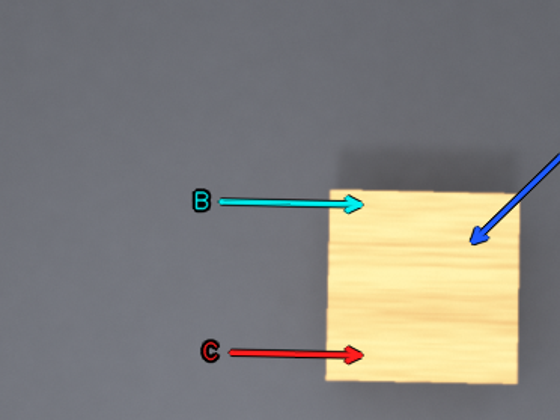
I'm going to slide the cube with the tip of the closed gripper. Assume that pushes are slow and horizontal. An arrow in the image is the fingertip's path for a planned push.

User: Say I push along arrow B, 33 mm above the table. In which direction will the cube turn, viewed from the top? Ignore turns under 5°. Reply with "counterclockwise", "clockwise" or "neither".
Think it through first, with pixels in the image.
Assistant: The push goes from (221, 201) to (359, 204).
In the image, it goes mostly right.
The center of mass is at (418, 291).
The push's line passes above the center of mass.
Pushing right, above the center of mass, turns it clockwise.
Answer: clockwise
